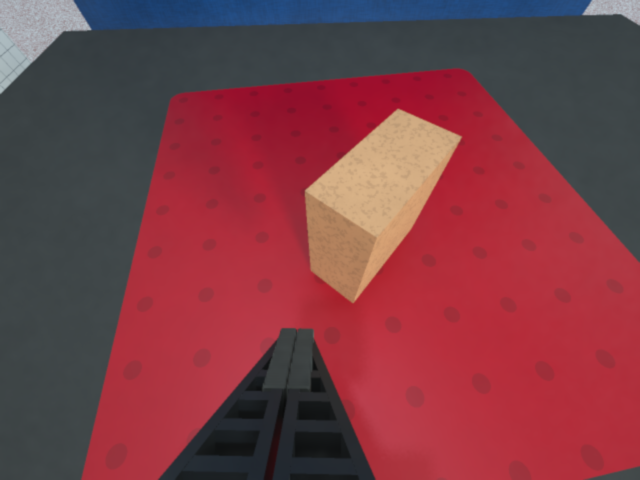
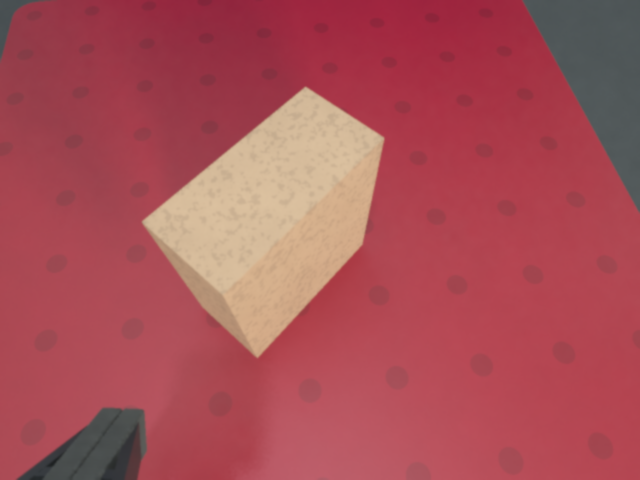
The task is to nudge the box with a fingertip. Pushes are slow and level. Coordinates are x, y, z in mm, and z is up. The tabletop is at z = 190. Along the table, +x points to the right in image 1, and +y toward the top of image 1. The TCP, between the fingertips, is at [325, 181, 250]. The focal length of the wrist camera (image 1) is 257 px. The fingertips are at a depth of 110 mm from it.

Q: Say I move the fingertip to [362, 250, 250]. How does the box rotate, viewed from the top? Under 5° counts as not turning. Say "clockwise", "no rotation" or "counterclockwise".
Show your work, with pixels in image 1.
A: The push goes from [297, 345] to [368, 215].
In image 1, it goes mostly up.
The center of mass is at [373, 215]. Projected to the push's height, it's at [378, 198].
The push's line passes through the center of mass.
Pushing up, through the center of mass, slides it with almost no turn.
Answer: no rotation

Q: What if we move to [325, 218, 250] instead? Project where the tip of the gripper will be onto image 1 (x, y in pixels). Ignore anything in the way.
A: [300, 266]
